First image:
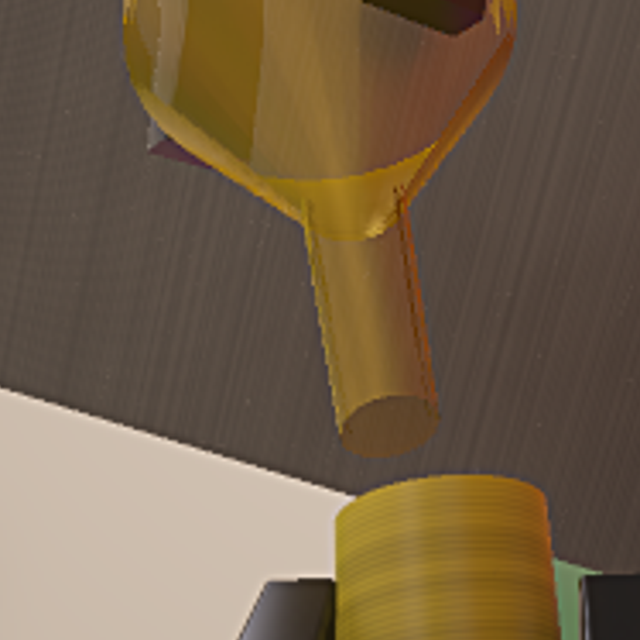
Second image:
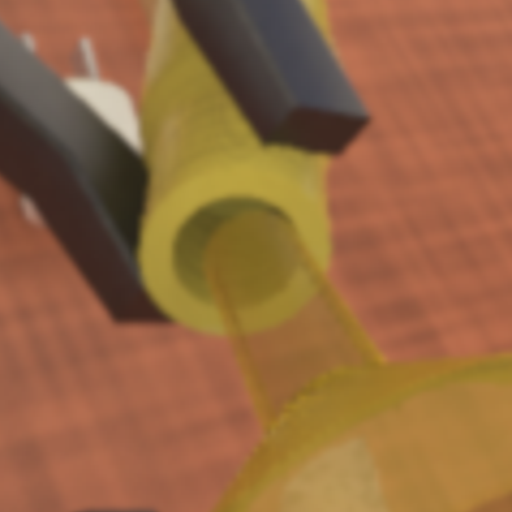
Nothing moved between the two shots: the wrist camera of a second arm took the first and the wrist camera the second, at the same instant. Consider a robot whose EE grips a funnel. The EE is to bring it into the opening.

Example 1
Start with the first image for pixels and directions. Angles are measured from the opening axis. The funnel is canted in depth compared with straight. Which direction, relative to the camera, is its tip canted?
Toward the camera
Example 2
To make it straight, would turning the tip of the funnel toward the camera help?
No
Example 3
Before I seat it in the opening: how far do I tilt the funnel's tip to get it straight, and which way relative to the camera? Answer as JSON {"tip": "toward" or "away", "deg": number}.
{"tip": "away", "deg": 13}
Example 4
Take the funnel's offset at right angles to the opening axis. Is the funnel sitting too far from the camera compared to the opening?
No
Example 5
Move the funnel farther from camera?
Yes
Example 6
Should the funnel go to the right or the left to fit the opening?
It should go to the right.
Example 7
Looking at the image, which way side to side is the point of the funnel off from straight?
Right
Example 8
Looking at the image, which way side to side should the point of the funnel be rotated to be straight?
Left
